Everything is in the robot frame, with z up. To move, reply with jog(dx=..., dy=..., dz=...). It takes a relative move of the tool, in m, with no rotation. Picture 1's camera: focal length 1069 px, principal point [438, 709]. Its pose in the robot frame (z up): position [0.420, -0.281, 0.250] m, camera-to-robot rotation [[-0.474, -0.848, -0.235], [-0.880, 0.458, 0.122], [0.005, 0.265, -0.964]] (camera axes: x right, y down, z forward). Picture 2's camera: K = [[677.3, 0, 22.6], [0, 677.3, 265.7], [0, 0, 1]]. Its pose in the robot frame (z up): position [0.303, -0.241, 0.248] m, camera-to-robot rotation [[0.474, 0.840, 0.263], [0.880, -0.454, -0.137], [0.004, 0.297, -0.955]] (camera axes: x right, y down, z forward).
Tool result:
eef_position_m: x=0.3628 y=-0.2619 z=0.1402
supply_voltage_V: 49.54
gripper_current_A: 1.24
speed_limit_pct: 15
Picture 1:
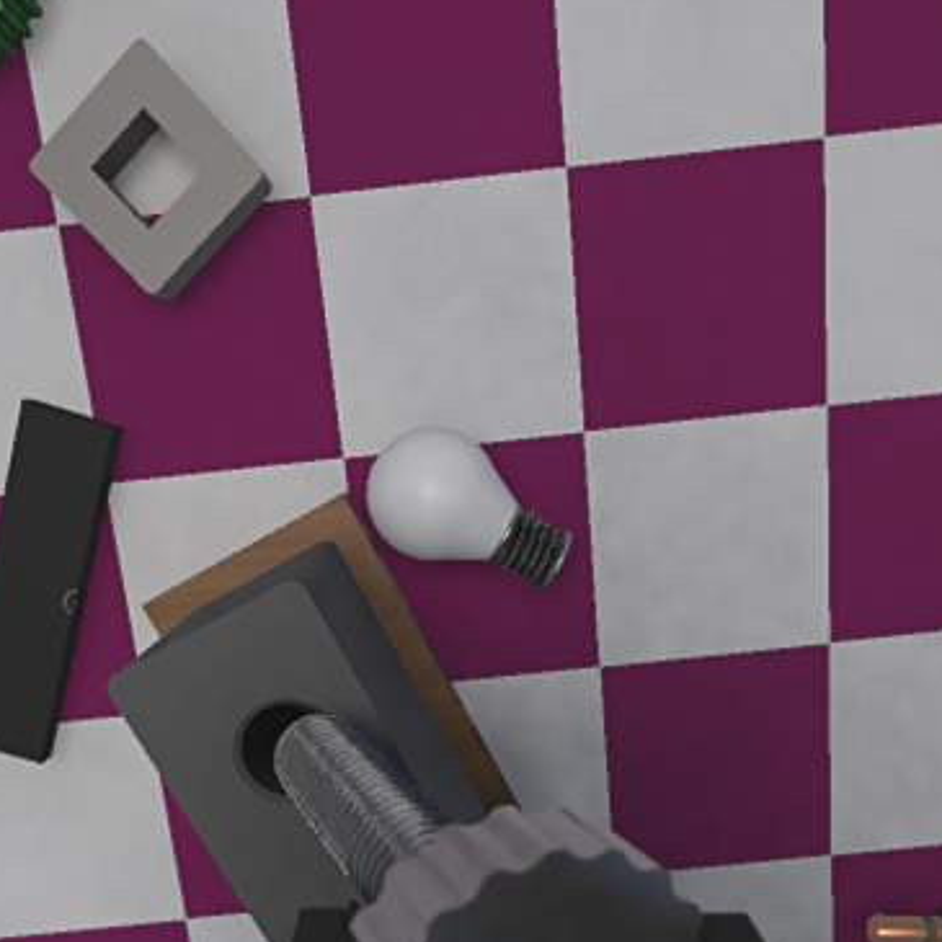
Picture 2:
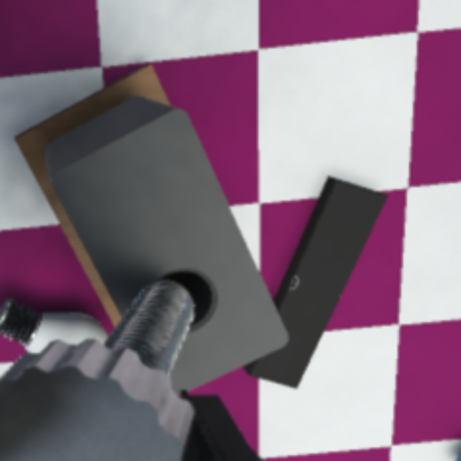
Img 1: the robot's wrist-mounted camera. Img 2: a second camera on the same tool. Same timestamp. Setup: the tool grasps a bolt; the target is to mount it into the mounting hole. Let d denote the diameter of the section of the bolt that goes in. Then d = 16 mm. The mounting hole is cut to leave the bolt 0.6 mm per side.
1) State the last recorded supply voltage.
49.54 V
